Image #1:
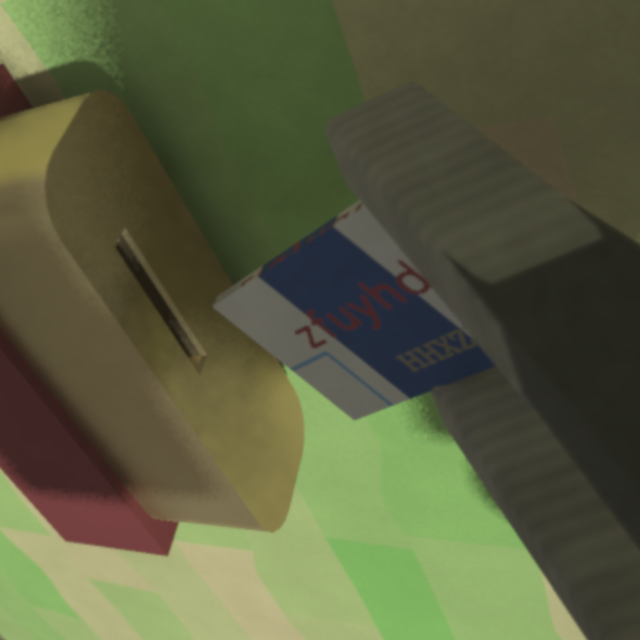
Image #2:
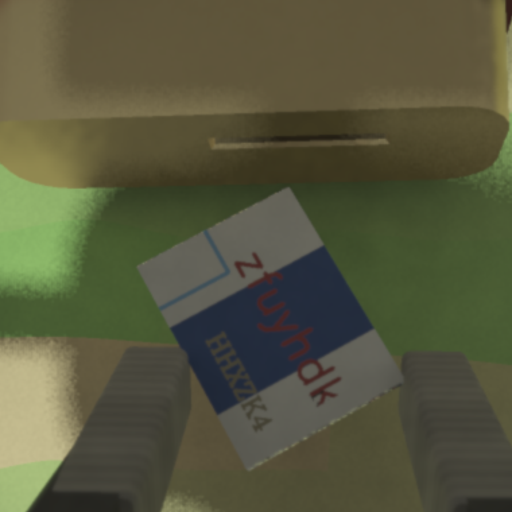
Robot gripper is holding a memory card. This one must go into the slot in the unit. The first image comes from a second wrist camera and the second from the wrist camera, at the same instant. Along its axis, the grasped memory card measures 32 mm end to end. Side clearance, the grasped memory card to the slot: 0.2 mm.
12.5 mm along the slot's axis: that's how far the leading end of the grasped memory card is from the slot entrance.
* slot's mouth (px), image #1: (163, 304)
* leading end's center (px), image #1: (284, 358)
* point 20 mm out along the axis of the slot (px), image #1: (306, 293)
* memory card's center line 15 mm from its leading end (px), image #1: (364, 317)
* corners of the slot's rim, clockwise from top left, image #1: (125, 233), (204, 355), (199, 370), (118, 247)
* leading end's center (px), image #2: (213, 228)
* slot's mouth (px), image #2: (298, 141)
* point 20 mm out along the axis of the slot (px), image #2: (297, 279)
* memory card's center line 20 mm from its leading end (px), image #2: (283, 349)
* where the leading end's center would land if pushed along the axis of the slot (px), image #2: (216, 144)
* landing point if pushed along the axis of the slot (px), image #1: (201, 360)
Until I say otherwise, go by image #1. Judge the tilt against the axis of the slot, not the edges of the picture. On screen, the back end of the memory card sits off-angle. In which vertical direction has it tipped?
Up
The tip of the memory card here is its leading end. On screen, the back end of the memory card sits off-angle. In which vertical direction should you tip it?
Down
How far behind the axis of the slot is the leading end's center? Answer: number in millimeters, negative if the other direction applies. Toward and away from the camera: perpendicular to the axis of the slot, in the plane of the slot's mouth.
8.8
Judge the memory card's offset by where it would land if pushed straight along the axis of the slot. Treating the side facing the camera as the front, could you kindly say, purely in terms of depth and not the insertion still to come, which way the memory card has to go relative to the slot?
Toward the front
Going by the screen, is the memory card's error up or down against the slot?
The error is down on the screen.
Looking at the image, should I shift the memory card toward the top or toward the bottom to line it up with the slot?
Shift it toward the top of the image.
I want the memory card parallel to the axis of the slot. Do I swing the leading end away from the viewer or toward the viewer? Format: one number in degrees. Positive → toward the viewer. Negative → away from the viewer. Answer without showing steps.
24.0
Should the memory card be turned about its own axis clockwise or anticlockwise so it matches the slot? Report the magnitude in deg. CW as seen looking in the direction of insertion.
5.3° anticlockwise
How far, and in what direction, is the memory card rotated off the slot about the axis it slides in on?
5.3 degrees clockwise
